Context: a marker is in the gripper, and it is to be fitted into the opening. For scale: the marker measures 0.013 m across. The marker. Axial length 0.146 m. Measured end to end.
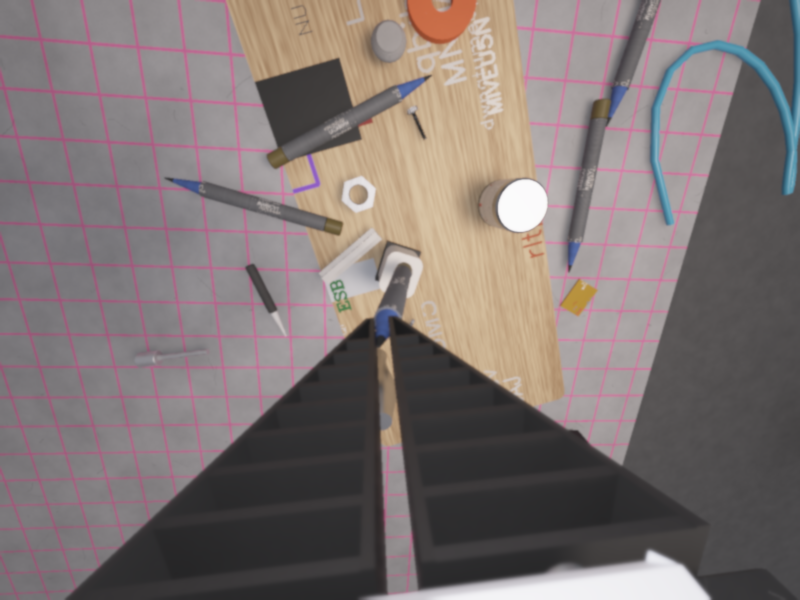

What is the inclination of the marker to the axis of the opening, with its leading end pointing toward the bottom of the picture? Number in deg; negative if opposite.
1
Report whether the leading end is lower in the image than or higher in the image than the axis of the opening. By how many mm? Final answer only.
3.7 mm higher
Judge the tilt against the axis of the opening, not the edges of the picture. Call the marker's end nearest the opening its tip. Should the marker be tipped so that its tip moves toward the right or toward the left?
Its tip should move toward the left.
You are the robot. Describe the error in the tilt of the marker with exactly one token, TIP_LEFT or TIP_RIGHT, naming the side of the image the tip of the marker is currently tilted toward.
TIP_RIGHT
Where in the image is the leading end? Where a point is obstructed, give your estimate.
(403,270)
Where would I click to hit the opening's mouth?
(403,272)
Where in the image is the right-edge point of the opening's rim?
(412,272)
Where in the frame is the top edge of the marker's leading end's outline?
(404,263)
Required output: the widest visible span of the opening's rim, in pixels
19
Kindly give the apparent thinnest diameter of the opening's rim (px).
18
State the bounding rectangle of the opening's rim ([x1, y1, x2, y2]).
[393, 263, 412, 281]
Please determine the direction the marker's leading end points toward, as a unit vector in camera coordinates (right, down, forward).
[0.08, -0.28, 0.96]
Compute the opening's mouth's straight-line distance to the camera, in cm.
27.6 cm
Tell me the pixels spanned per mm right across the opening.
1.2
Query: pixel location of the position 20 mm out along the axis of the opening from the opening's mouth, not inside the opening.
(405,278)
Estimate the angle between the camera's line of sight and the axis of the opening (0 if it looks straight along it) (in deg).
14
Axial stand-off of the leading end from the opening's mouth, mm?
Can't tell exactly when looking along the axis: probably 0 to 12 mm. A side view would settle it.
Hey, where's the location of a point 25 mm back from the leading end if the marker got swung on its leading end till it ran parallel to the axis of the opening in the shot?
(407,277)
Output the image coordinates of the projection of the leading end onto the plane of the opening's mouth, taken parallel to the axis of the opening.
(403,267)
